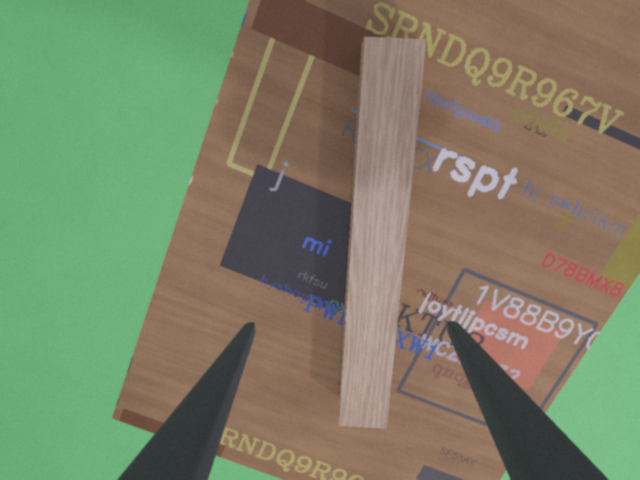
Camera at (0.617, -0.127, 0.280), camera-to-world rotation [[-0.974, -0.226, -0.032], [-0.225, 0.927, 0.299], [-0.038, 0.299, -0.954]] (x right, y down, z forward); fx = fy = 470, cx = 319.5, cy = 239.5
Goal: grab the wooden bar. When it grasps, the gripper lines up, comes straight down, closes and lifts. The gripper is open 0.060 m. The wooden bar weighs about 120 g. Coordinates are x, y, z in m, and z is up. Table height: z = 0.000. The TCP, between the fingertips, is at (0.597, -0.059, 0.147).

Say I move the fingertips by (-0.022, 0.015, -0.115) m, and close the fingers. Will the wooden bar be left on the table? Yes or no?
Yes
